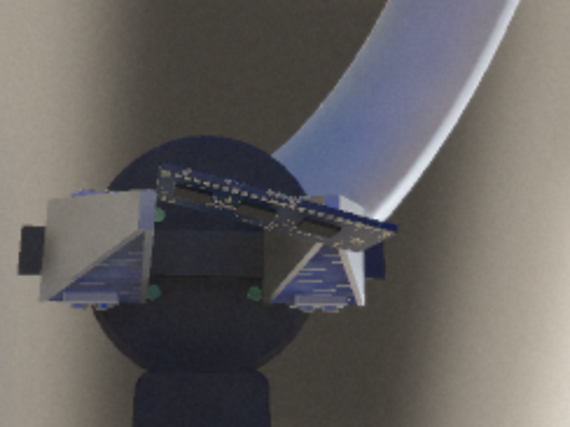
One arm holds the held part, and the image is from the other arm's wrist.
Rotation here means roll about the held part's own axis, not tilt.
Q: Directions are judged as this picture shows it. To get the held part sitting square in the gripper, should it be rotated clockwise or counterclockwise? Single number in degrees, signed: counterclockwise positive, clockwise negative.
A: 13.4

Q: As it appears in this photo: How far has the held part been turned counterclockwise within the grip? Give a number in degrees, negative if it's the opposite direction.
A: -13.4
